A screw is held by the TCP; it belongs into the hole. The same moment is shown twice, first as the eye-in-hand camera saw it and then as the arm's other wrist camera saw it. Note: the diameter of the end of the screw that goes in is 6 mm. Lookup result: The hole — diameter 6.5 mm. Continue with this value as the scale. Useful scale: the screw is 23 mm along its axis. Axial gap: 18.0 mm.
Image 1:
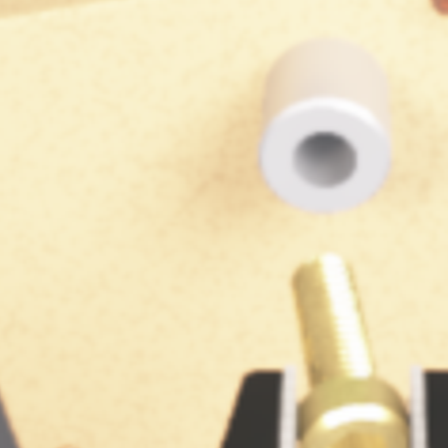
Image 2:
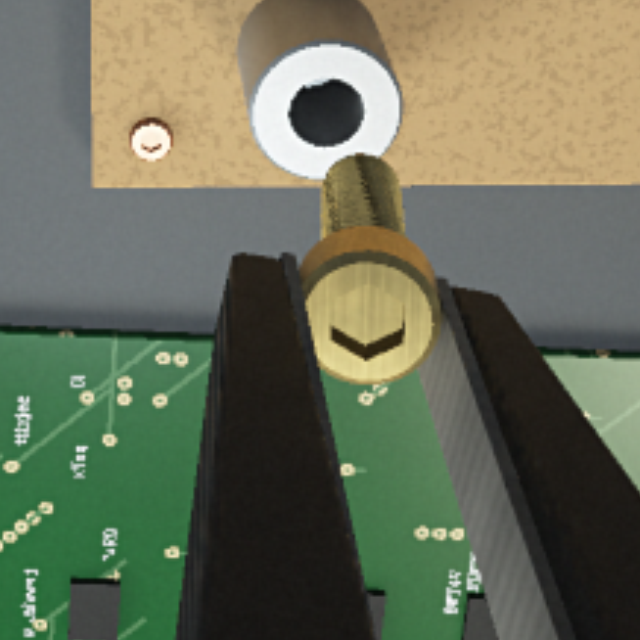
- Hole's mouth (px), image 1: x=324, y=160
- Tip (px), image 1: x=322, y=279
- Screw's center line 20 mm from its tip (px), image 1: x=352, y=428
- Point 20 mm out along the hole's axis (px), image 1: x=321, y=273
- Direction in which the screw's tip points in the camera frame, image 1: [-0.14, -0.61, 0.78]
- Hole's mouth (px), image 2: x=326, y=112
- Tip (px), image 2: x=360, y=188
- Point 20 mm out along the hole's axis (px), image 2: x=358, y=224
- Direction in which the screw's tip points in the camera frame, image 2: [0.12, -0.25, 0.96]
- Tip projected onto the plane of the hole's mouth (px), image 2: x=331, y=91
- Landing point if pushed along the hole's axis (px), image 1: x=325, y=177
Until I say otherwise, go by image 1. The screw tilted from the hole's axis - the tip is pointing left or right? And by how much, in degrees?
Left, 8°
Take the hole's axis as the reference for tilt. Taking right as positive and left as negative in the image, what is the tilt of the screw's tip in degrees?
-8°
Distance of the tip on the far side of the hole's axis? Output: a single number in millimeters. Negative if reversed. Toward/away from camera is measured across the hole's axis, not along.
2.0
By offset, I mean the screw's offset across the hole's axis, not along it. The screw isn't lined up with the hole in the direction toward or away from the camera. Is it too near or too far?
Too far
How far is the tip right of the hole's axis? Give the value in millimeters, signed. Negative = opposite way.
0.1
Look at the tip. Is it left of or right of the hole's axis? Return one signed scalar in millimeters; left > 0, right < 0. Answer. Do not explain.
-0.1
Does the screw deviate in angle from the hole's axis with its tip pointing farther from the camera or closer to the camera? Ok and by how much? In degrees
Closer, 4°
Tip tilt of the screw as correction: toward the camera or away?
As correction, the tip should be tilted 4° away from the camera.
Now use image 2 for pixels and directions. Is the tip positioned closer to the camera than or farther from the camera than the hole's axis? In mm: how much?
Closer, 1.8 mm
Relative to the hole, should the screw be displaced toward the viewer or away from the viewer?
Away from the viewer
